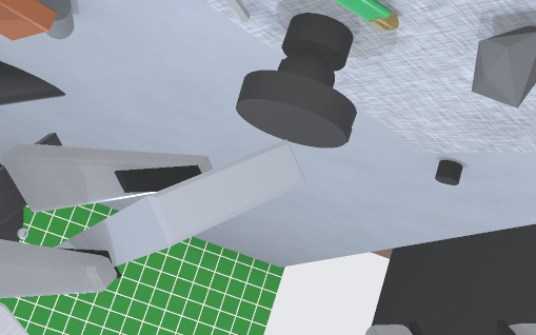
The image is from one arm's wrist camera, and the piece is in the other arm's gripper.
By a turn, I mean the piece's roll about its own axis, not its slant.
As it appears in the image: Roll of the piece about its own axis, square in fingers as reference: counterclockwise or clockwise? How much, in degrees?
Clockwise, 18°
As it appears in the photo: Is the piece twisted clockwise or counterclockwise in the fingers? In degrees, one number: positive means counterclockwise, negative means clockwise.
-18
